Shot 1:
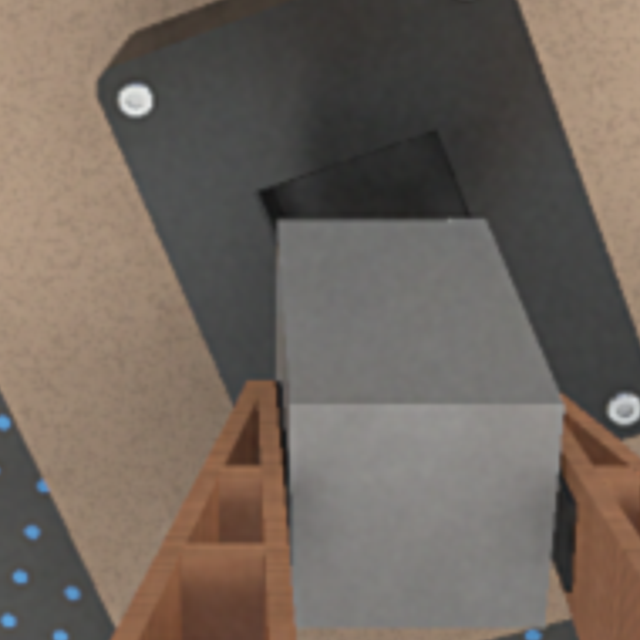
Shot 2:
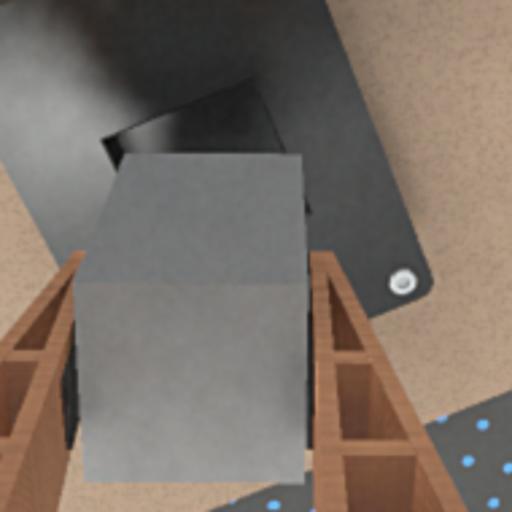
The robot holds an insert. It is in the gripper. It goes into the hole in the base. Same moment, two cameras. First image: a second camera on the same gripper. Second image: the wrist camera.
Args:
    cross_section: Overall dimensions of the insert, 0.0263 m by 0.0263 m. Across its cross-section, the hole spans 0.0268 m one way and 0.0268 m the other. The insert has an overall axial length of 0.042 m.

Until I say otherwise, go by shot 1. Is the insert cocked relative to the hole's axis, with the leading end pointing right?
No

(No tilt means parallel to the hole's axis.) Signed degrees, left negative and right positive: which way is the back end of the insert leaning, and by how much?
+6.0°

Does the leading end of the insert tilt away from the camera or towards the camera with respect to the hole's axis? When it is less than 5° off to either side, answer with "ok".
ok

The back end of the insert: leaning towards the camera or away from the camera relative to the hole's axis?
Away

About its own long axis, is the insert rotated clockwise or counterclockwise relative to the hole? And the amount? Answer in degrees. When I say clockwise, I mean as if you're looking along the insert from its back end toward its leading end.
Clockwise, 22.1°
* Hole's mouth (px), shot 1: (378, 246)
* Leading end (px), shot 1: (378, 312)
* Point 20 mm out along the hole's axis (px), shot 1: (377, 308)
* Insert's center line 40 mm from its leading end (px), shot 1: (418, 507)
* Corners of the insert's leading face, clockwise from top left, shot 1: (277, 220), (485, 219), (474, 401), (275, 401)
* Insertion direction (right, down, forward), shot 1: [0.11, -0.27, 0.96]
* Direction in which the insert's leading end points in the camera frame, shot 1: [0.00, -0.31, 0.95]
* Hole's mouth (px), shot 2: (208, 178)
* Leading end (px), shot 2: (214, 234)
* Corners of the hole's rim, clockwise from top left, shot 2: (103, 141), (251, 80), (308, 213), (168, 270)
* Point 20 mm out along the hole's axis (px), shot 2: (214, 230)
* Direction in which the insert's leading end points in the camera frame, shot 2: [-0.01, -0.30, 0.95]
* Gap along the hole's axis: 21 mm
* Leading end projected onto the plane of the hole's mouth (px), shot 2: (208, 178)
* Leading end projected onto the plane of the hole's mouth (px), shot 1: (378, 246)

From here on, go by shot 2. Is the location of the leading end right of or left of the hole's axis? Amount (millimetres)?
0 mm
